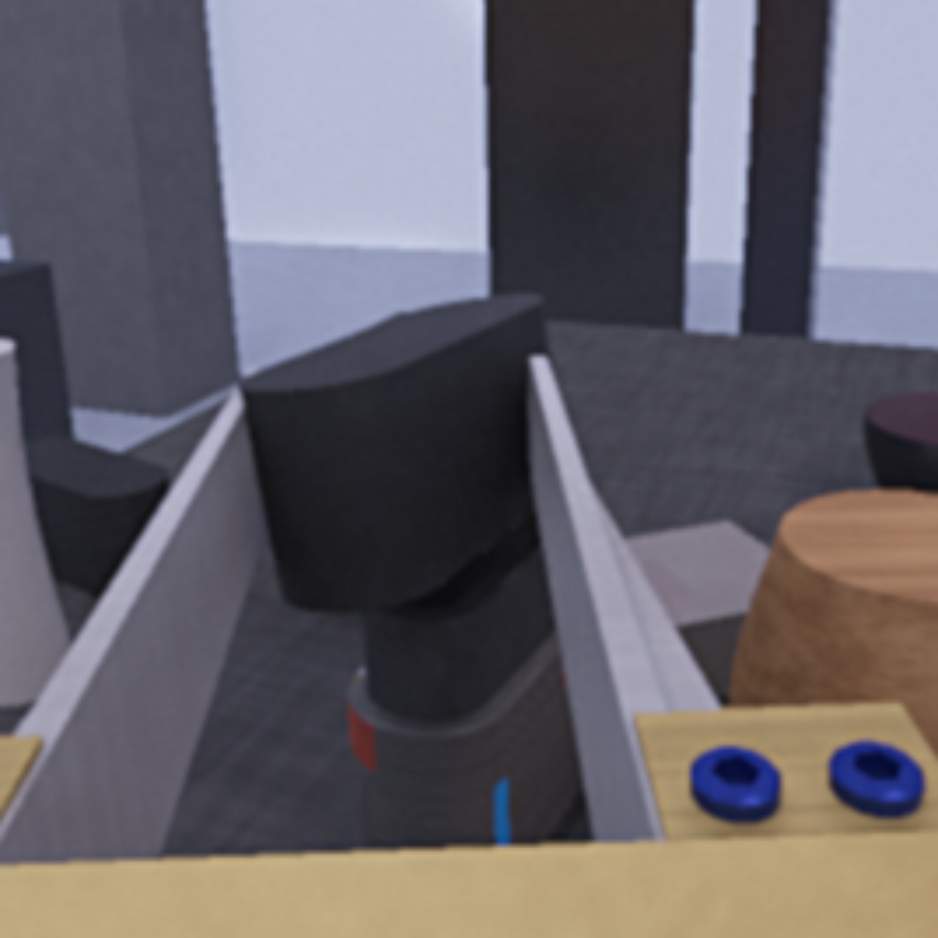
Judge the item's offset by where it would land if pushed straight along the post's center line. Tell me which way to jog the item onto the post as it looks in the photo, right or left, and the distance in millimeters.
Right, 7.2 millimeters
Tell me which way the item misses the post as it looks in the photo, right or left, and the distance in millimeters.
Left, 7.2 millimeters
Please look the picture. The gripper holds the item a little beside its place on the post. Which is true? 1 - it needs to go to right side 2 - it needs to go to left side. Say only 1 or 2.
1
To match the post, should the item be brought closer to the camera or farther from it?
Farther
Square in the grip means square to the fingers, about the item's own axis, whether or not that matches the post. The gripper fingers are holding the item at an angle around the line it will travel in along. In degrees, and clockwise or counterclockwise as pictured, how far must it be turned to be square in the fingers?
30.6 degrees, counterclockwise
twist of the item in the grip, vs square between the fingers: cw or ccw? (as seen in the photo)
cw
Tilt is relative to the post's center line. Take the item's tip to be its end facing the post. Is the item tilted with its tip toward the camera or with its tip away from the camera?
It's tilted 4.4° with its tip toward the camera.
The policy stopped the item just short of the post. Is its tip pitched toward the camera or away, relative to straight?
Its tip is pitched toward the camera.
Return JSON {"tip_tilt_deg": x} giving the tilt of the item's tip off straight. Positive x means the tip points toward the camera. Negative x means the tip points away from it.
{"tip_tilt_deg": 4.4}
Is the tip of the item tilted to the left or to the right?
The tip is tilted to the right.
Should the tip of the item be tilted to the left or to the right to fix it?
The tip should be tilted to the left.
